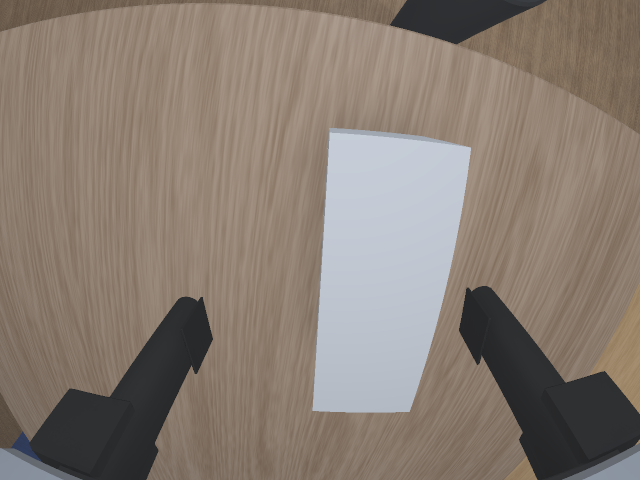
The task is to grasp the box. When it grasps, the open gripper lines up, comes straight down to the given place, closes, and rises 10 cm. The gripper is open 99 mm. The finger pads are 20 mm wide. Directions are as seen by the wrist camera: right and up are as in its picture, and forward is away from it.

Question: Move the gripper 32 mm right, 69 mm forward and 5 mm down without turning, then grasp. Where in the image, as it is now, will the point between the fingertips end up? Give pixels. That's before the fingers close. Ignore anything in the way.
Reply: (384, 298)

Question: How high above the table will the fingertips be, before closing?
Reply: 84 mm

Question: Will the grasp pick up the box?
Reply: Yes
